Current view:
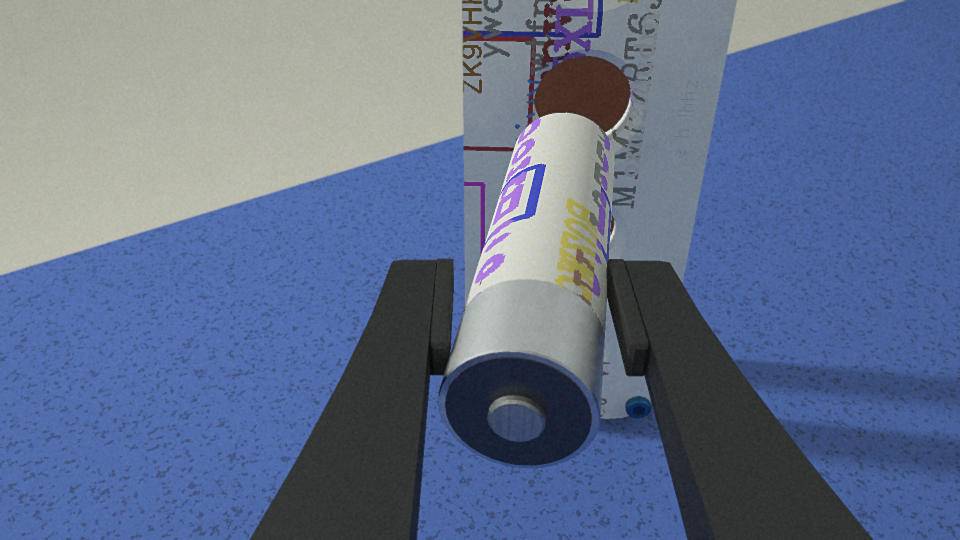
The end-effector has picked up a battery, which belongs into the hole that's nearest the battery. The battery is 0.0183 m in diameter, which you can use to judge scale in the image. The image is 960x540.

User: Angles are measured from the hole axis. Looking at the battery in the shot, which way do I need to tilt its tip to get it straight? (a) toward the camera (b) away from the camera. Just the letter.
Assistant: a
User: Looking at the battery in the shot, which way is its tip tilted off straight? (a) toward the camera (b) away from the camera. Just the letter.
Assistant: b
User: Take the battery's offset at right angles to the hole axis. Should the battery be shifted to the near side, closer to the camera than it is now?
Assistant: Yes
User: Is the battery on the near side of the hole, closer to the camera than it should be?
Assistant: No
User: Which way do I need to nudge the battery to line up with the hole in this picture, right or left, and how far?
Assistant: Right, 5 mm
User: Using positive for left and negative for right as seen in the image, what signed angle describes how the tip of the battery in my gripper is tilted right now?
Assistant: -7°
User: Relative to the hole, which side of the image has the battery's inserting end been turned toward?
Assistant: Right
